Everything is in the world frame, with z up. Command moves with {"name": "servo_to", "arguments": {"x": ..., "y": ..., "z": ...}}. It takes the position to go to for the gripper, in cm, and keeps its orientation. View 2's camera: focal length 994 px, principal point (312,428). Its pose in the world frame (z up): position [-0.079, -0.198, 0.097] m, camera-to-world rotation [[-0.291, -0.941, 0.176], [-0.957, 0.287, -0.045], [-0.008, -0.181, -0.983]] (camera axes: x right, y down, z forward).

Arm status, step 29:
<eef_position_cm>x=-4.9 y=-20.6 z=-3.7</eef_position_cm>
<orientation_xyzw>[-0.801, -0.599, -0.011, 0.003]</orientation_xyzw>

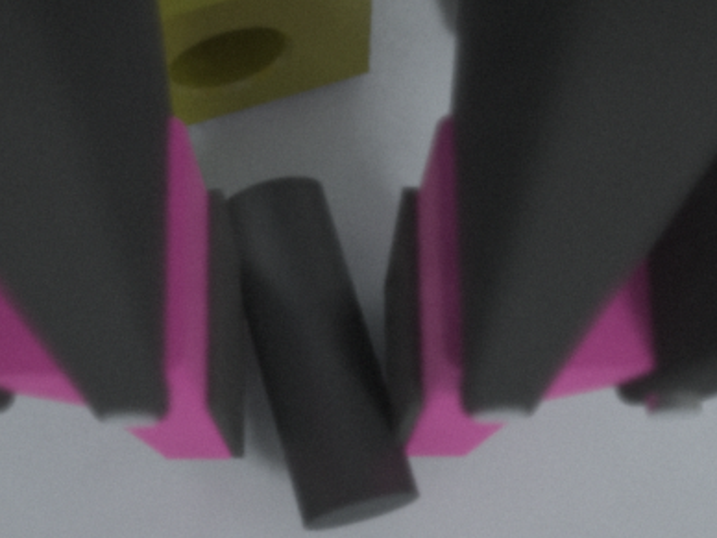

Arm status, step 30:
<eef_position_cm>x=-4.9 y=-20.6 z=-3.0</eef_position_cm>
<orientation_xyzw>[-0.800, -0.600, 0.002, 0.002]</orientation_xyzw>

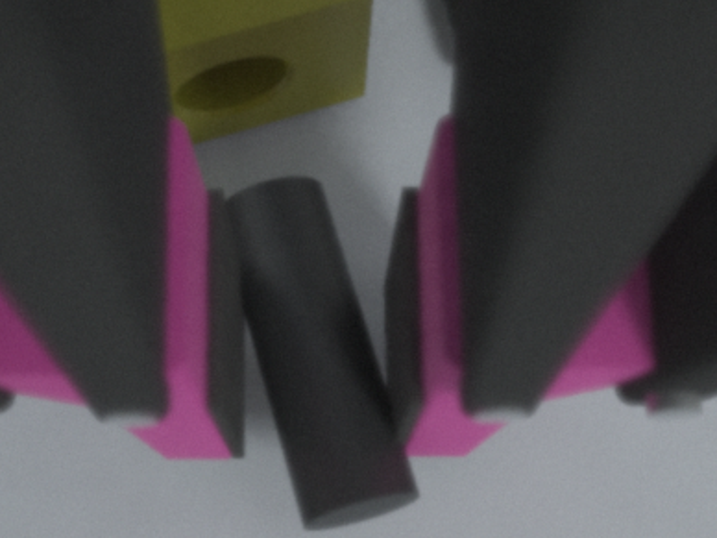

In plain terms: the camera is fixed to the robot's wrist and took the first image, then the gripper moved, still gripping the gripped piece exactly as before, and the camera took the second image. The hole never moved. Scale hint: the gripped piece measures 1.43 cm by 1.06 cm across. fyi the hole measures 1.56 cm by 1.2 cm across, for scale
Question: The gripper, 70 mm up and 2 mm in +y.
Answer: {"name": "servo_to", "arguments": {"x": -4.9, "y": -20.4, "z": 4.0}}
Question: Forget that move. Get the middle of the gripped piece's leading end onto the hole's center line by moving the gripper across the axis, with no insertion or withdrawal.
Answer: {"name": "servo_to", "arguments": {"x": -4.9, "y": -20.6, "z": -3.1}}
